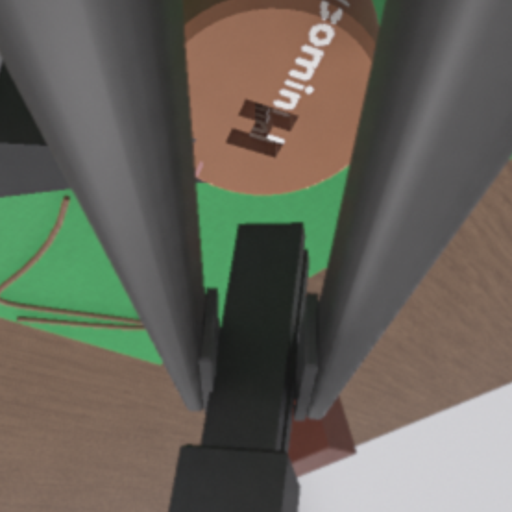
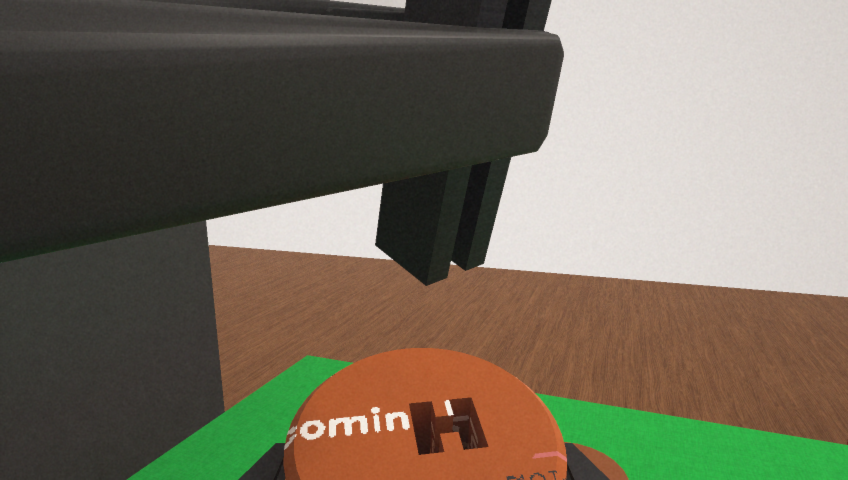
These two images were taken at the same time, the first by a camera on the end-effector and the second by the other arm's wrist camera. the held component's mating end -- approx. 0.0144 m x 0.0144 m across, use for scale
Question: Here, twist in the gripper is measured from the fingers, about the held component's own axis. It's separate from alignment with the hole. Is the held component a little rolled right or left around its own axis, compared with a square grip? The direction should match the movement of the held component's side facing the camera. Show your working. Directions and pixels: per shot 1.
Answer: Across its tip, its midline runs from (244, 243) to (306, 242)
Square in the fingers, that would run from (243, 239) to (306, 246)
So it's rolled about 12° left
So: left
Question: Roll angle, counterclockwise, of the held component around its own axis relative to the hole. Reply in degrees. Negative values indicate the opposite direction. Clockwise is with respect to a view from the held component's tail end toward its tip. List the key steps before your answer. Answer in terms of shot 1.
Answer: Across its tip, its midline runs from (244, 243) to (306, 242)
Matched to the hole, that would run from (245, 232) to (303, 253)
So it's rolled about 32° counterclockwise
So: 32
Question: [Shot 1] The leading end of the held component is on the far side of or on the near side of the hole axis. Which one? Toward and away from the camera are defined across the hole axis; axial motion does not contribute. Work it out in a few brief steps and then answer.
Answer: Shot 1: tip at (275, 243), hole at (261, 129)
Shot 2: tip at (429, 254), hole at (446, 424)
Let g be the gap along the axis, d the offset away from shot 1's camera, and s the offset to the right in shot 1
s ≈ 2.5 mm
In shot 1 it looks 23.9 mm out along the axis: 0.65 g + 0.76 d - 0.01 s = 23.9
In shot 2 it looks -5.0 mm across the axis (right is positive): 0.78 d - 0.63 s = -5.0
Solving: g = 41.9 mm, d = -4.4 mm
So: near side
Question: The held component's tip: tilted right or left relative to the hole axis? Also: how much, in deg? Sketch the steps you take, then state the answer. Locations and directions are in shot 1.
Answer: Tip at (275, 243)
50 mm back along its center line: (245, 452)
If it were straight, that would be at (282, 448)
The difference has a component of 37.2 px left
At about 5.19 px/mm, that's 37.2 / 5.19 = 7.2 mm
Its tail end leans asin(7.2 / 50) = 8° that way, so its tip points right
So: right, 8°
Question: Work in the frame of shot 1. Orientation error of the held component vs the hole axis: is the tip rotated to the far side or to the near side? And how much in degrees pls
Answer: near side, 4°
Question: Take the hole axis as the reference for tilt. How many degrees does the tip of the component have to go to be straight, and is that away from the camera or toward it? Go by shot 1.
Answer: 4°, away from the camera
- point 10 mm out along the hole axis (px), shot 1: (262, 157)
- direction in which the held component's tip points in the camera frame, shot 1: [0.15, -0.91, 0.40]
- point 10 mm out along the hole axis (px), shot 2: (448, 388)
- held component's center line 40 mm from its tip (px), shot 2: (473, 22)
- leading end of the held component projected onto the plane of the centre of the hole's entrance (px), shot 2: (423, 425)
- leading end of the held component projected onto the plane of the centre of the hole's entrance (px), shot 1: (270, 115)
